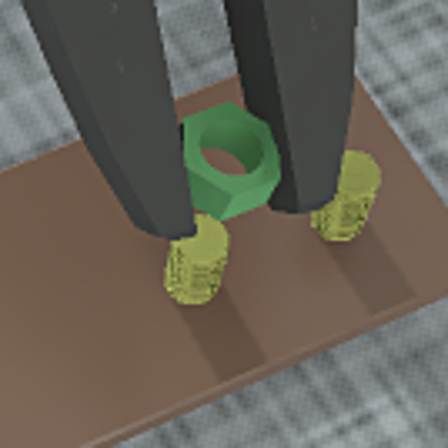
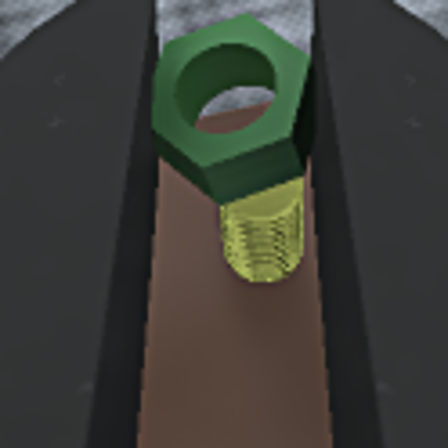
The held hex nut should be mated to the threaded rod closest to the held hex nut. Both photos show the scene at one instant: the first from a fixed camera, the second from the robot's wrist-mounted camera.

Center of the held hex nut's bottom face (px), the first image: (216, 175)
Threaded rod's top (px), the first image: (201, 238)
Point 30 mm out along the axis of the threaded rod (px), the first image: (227, 123)
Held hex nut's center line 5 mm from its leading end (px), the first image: (227, 155)
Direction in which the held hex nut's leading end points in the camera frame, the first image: [-0.15, 0.50, 0.85]
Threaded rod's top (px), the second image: (260, 181)
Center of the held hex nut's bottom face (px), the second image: (243, 129)
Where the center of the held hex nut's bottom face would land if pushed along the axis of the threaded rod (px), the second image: (247, 203)
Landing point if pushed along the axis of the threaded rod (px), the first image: (205, 223)
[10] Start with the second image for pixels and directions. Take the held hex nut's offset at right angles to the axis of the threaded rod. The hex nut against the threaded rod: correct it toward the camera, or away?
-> away
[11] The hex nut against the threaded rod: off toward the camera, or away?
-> toward the camera
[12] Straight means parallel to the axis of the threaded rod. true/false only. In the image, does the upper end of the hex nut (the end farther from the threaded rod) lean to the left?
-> true
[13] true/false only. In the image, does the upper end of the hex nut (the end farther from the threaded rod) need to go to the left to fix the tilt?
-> false
